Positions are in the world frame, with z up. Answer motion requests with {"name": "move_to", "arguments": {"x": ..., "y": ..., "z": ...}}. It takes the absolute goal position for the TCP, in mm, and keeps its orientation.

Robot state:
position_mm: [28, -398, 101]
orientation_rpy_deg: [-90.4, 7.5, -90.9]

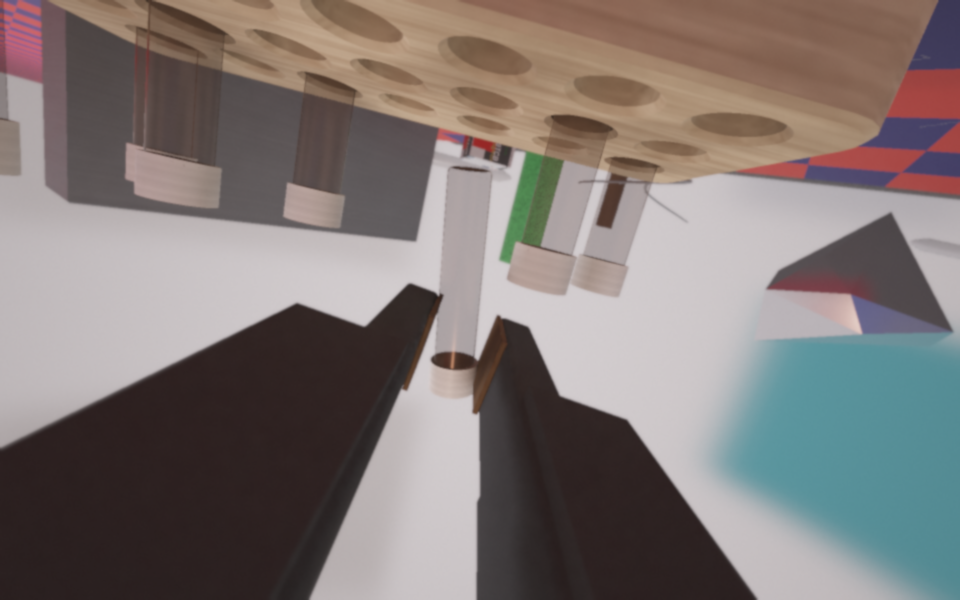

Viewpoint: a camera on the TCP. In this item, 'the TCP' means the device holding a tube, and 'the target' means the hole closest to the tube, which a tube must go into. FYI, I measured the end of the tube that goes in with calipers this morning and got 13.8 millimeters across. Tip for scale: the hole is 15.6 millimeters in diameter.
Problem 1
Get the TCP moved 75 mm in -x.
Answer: {"name": "move_to", "arguments": {"x": -47, "y": -398, "z": 101}}
